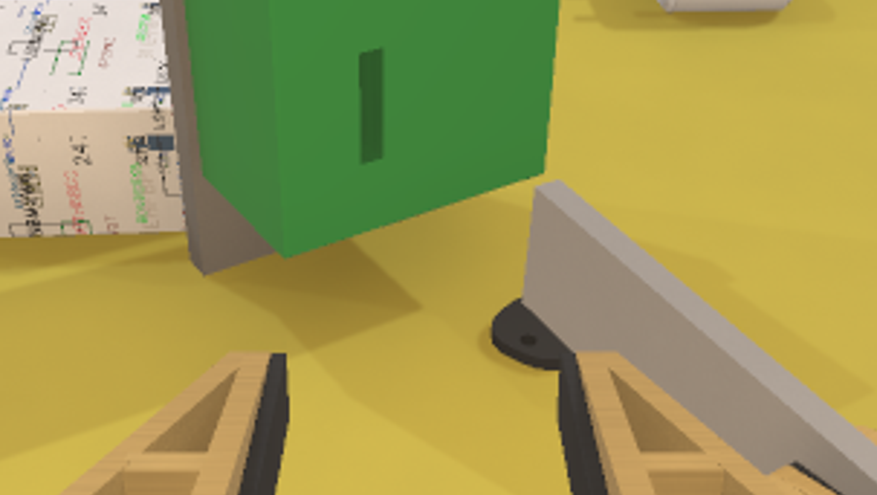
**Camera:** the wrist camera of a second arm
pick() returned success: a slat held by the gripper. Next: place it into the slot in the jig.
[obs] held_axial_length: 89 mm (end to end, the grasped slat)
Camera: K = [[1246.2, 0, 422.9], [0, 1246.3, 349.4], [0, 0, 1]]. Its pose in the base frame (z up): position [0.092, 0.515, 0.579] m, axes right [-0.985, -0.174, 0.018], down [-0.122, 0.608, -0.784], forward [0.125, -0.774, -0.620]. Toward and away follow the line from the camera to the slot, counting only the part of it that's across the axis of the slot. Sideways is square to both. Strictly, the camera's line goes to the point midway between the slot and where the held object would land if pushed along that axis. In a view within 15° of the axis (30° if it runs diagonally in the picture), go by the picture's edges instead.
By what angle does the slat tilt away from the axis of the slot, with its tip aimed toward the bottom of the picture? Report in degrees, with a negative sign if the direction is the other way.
-3
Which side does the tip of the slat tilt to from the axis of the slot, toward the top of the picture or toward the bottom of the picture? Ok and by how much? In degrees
3° up
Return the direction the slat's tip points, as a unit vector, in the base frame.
[0.65, -0.76, 0.04]
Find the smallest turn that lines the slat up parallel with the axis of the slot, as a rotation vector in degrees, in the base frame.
[2, 1, 2]
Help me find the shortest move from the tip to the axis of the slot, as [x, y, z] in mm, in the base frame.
[0.2, 0.1, 0.9]
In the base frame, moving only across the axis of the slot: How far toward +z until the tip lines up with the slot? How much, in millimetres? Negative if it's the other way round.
1
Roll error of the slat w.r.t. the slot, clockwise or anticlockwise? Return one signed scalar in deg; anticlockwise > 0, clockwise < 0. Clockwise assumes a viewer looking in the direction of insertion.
0
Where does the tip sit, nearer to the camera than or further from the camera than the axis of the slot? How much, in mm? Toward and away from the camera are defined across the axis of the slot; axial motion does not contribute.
1 mm further
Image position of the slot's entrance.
(371, 107)
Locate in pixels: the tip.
(539, 241)
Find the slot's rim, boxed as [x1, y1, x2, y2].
[359, 47, 383, 164]
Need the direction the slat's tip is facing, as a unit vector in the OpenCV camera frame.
[-0.50, -0.57, 0.65]
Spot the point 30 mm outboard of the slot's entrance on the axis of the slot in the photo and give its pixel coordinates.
(456, 173)
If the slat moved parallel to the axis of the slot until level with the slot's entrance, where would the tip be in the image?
(372, 111)
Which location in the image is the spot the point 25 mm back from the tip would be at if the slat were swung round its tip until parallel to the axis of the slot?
(635, 316)
